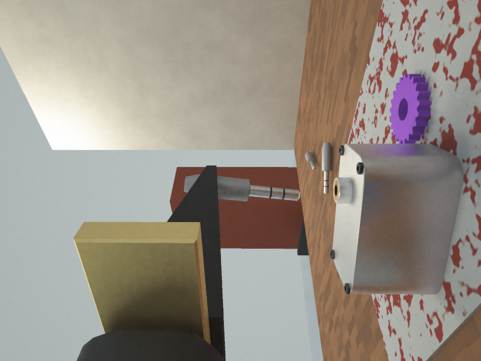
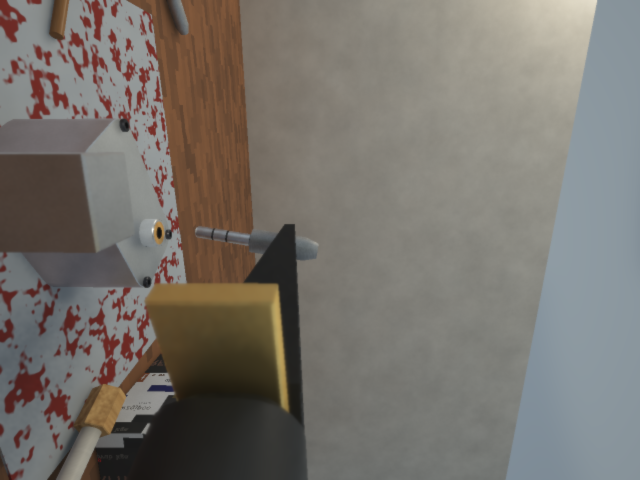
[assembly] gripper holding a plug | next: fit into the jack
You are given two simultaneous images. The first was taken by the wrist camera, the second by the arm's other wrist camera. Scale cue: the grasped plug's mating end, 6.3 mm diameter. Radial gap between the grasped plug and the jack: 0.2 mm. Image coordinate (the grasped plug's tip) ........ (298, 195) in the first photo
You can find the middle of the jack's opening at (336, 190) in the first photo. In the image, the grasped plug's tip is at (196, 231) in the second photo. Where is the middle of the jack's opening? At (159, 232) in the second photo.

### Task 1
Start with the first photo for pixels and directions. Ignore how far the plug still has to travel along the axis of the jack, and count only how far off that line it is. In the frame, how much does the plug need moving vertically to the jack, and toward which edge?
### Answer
3.0 mm, toward the top edge
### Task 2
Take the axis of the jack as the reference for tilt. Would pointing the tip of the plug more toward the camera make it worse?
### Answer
No
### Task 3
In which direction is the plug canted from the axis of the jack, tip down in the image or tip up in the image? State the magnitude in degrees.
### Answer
Down, 5 degrees
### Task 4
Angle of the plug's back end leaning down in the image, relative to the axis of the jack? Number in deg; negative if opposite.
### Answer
-5
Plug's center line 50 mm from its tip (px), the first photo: (212, 186)
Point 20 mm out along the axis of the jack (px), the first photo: (301, 190)
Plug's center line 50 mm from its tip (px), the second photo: (288, 246)
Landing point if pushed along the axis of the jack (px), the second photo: (156, 231)
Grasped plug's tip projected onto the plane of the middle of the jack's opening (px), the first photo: (336, 195)
